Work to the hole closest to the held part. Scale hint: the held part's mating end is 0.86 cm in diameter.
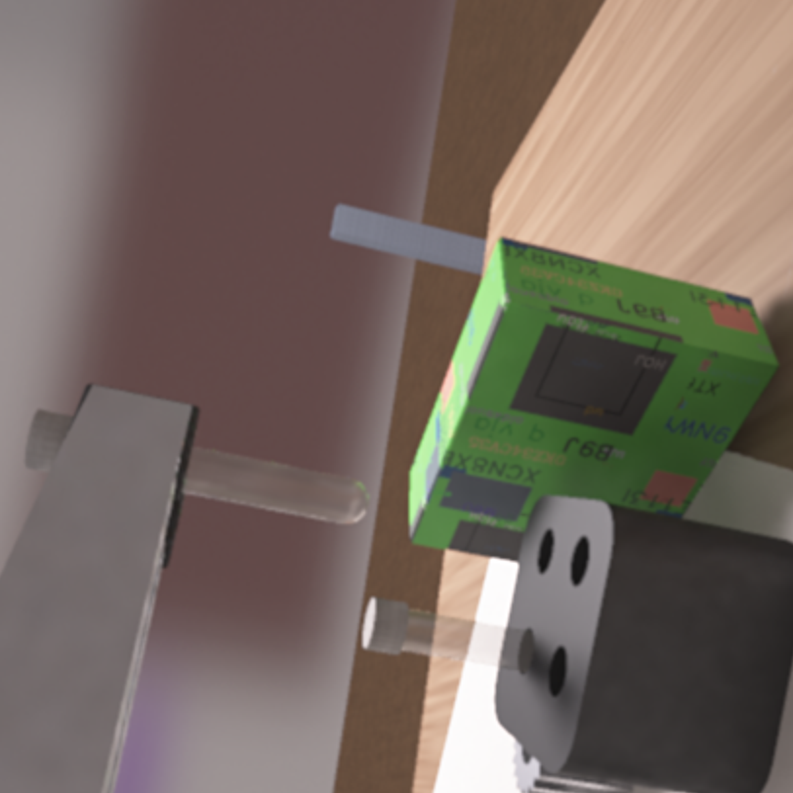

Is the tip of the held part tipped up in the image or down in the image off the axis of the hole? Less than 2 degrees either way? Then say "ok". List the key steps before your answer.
Tip at [367, 504]
50 mm back along its center line: [99, 451]
If it were straight, that would be at [99, 451]
The difference has a component of 0.0 px down in the image
At about 5.51 px/mm, that's 0.0 / 5.51 = 0.0 mm
Its tail end leans asin(0.0 / 50) = 0° that way
So: ok
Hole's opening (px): [579, 561]
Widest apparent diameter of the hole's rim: 52 px
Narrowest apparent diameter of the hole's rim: 18 px
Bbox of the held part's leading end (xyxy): [364, 494, 369, 515]
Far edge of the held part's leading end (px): [365, 504]
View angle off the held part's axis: 82 degrees
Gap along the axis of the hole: 42.4 mm
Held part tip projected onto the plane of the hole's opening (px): [577, 546]
